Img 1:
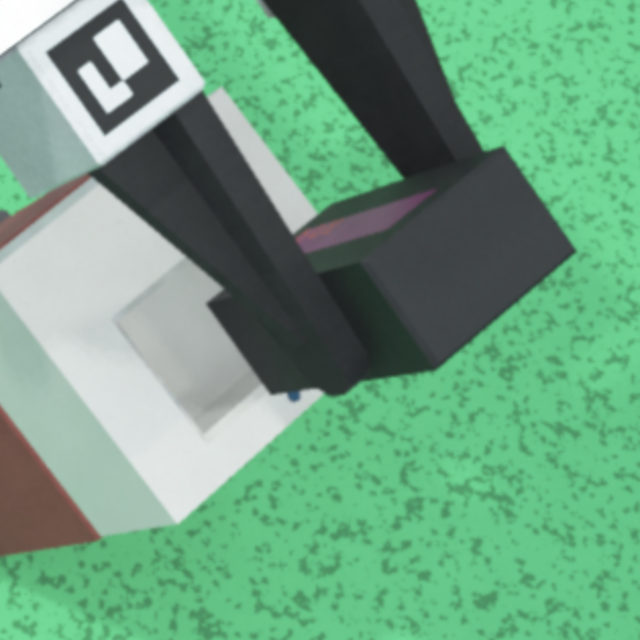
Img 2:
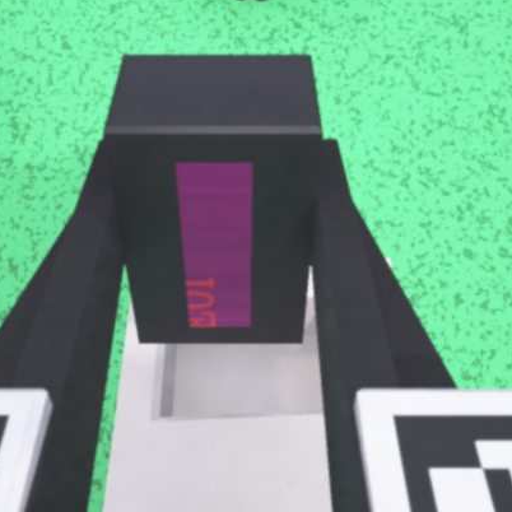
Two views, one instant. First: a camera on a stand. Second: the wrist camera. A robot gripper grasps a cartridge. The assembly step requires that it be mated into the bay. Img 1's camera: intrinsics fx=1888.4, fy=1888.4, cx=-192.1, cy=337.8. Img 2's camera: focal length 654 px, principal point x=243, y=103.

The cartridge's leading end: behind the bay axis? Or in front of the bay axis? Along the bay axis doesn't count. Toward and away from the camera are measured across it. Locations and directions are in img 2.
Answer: behind
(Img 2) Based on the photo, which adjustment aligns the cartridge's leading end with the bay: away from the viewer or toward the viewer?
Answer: toward
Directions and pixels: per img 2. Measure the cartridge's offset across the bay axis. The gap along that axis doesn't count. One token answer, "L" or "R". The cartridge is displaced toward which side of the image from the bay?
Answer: L
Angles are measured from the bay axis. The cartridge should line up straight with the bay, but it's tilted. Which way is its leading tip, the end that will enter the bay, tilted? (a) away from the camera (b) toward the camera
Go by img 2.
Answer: b
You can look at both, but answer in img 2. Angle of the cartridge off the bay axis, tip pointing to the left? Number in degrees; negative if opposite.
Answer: 4
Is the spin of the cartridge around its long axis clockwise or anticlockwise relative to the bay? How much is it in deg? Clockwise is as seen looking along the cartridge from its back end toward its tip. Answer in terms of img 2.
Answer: 1° clockwise
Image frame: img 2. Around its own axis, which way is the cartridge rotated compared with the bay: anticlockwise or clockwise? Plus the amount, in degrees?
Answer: 1° clockwise
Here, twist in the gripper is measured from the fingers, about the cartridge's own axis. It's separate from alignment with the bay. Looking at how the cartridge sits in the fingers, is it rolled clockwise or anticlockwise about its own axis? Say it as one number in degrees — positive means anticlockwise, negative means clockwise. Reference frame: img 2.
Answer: 0
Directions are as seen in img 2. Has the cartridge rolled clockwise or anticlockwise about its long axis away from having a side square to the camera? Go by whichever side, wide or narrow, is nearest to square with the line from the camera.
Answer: clockwise
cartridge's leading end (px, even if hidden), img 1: x=299, y=299
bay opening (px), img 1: x=234, y=317
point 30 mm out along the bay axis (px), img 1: x=343, y=276
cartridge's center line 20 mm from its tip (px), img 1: x=374, y=280
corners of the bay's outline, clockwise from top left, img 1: x=121, y=320, x=260, y=204, x=343, y=314, x=207, y=433
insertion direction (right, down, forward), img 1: [-0.26, 0.17, 0.95]
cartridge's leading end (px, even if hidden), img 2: x=222, y=301
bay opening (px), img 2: x=249, y=348
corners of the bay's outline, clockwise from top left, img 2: x=167, y=300, x=328, y=292, x=344, y=405, x=158, y=413
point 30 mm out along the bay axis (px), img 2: x=237, y=235
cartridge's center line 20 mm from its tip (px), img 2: x=219, y=215
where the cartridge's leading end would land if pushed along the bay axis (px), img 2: x=227, y=339
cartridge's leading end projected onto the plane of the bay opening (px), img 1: x=259, y=313
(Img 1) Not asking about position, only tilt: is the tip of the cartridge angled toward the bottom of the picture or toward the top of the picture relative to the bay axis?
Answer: up
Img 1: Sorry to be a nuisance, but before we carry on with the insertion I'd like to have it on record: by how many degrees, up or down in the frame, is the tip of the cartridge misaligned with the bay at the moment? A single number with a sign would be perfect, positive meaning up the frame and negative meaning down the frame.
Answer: +3°
